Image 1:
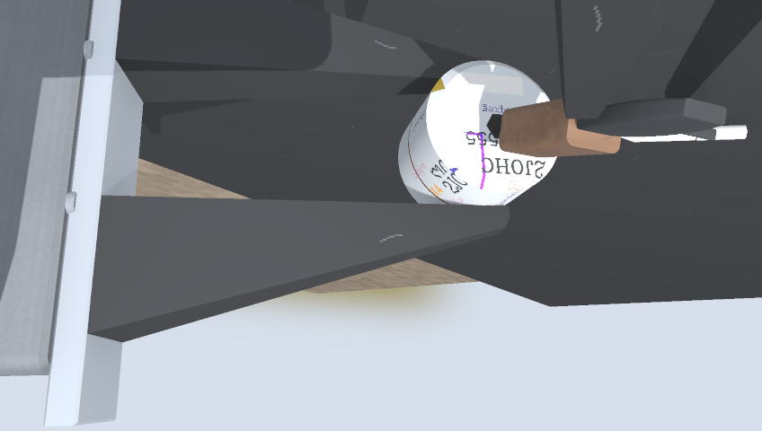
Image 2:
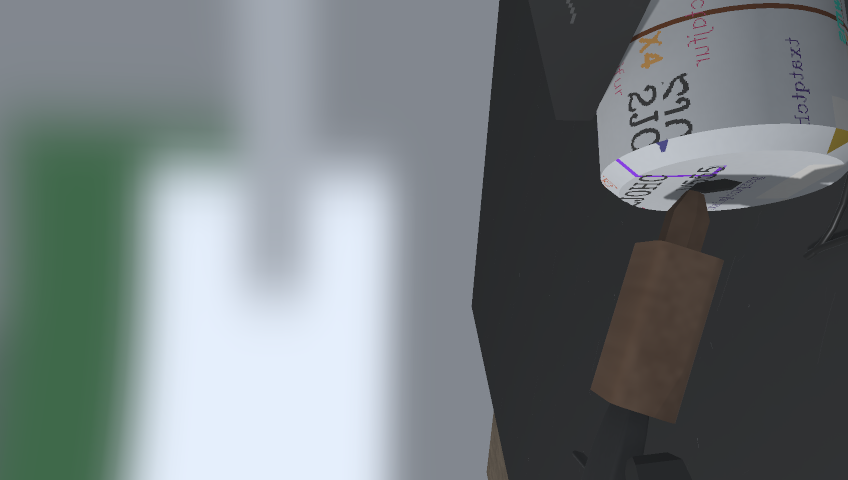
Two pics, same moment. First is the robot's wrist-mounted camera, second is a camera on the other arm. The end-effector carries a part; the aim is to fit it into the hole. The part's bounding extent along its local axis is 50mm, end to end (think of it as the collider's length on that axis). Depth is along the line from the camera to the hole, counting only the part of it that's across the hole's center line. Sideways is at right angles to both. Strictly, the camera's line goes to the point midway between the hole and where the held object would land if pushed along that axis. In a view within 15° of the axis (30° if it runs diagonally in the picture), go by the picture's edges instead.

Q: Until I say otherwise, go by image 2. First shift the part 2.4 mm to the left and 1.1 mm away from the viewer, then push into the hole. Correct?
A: Not yet. That move goes the wrong way. Tilt the part's tail end 20° to the right, pivoting on its tip. Roll it 3° anticlockwise, as seen from its tail end. Shift the part 2.4 mm to the right and 1.1 mm away from the viewer. Then guide it straight in.
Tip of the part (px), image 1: (502, 136)
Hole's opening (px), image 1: (500, 126)
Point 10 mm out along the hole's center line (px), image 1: (521, 105)
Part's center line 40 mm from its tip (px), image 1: (650, 118)
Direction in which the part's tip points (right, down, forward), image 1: [-0.37, -0.05, 0.93]
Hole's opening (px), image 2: (714, 186)
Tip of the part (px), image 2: (695, 192)
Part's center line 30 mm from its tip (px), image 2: (626, 419)
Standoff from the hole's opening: 0.9 mm
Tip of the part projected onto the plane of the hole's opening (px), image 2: (694, 186)
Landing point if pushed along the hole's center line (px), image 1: (501, 137)
